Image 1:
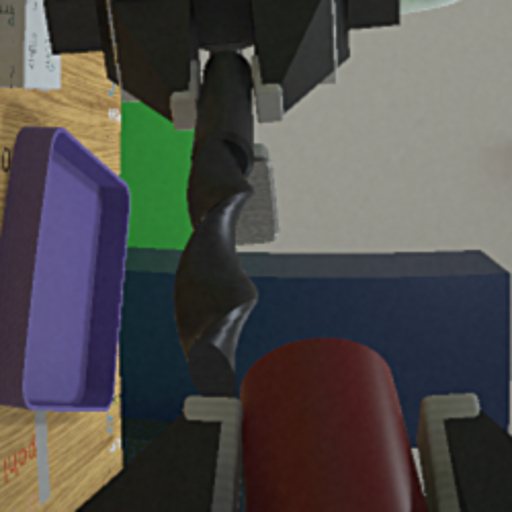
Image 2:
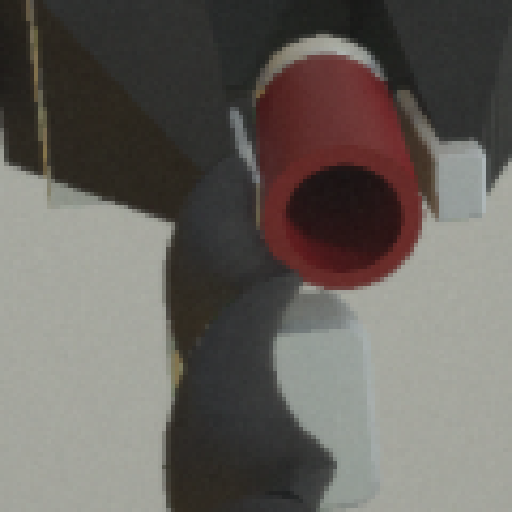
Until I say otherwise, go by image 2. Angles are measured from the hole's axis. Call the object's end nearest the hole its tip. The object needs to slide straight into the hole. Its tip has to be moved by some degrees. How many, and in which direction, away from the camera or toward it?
2.1 degrees, toward the camera.

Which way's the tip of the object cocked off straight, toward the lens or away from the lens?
Away

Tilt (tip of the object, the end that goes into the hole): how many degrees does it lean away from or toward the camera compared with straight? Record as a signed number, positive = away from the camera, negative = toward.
2.1°

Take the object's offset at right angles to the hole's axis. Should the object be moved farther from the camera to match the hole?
Yes

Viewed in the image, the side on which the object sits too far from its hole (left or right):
Left

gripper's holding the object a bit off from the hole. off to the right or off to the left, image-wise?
to the left
